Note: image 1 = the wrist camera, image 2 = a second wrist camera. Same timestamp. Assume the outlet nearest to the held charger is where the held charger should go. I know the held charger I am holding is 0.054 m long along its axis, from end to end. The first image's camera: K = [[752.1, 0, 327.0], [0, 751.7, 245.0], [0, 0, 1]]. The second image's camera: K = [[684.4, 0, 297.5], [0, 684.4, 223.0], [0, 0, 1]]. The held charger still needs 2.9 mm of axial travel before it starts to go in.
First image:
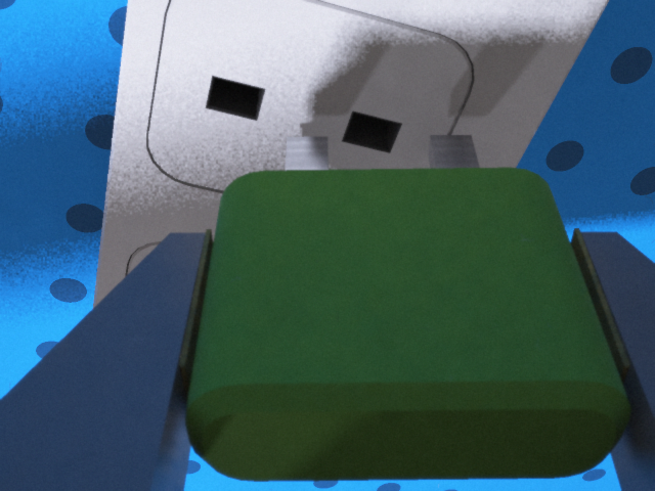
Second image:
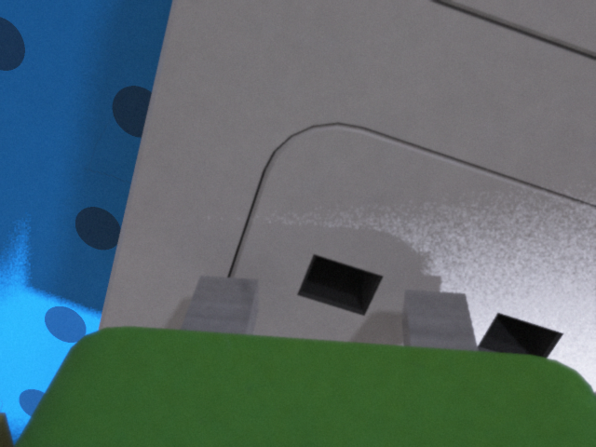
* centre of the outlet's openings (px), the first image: (304, 115)
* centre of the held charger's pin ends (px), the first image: (378, 144)
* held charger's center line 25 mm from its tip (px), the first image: (388, 253)
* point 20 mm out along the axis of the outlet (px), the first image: (300, 194)
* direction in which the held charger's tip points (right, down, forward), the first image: [0.00, -0.67, 0.74]
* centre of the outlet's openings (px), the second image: (430, 314)
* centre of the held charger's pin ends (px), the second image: (330, 297)
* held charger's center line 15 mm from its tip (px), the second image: (323, 394)
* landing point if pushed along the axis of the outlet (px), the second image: (331, 282)
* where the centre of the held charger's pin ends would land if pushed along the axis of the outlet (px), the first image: (377, 134)
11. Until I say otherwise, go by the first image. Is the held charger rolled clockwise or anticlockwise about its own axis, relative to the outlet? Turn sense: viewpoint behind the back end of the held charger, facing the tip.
anticlockwise
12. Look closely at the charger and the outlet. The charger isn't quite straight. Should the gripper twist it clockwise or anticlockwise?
clockwise
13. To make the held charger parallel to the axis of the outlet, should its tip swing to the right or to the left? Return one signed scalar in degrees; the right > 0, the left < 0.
1
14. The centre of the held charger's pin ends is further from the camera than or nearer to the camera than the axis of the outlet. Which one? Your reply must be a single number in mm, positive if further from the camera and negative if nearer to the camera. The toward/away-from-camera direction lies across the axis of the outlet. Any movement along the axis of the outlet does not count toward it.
4
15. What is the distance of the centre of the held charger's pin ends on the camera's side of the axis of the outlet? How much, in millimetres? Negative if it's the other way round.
-4
